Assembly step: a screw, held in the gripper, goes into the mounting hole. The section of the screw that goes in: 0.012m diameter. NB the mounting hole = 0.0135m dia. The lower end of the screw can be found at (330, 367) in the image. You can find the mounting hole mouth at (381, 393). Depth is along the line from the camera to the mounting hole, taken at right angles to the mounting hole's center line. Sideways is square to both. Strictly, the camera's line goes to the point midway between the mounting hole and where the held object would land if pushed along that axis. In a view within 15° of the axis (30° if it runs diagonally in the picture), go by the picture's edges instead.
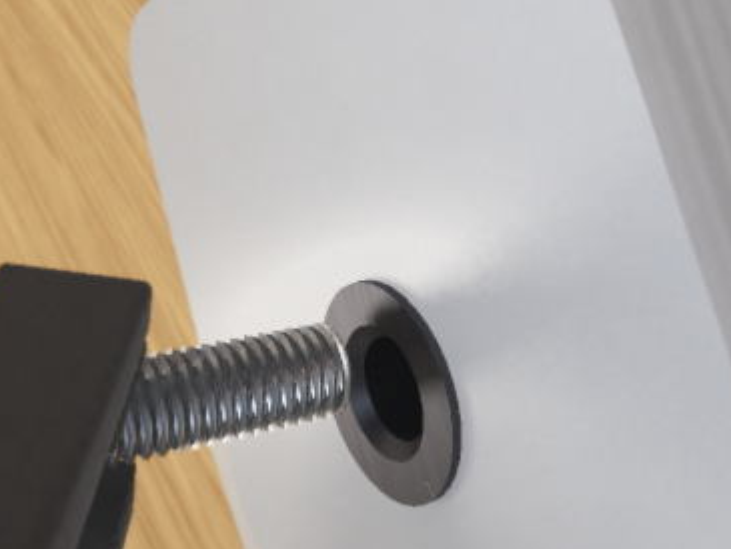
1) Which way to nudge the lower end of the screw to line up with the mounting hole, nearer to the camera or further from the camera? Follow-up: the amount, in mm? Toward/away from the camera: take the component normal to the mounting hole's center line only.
Nearer, 2 mm
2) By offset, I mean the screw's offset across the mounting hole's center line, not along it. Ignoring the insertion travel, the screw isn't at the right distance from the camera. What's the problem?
It's too far from the camera.
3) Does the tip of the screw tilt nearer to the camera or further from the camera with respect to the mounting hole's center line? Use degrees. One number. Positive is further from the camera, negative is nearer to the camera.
-1
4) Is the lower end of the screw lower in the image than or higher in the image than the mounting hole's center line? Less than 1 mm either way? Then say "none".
Higher
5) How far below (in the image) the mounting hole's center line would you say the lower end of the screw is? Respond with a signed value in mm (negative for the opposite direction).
-5
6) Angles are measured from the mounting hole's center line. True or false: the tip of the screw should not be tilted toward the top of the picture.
False
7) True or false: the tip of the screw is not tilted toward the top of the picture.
True
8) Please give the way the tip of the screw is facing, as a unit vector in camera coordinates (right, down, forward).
[0.86, -0.07, 0.50]
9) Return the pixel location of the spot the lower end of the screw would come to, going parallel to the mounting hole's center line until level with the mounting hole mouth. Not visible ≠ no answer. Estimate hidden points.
(361, 357)
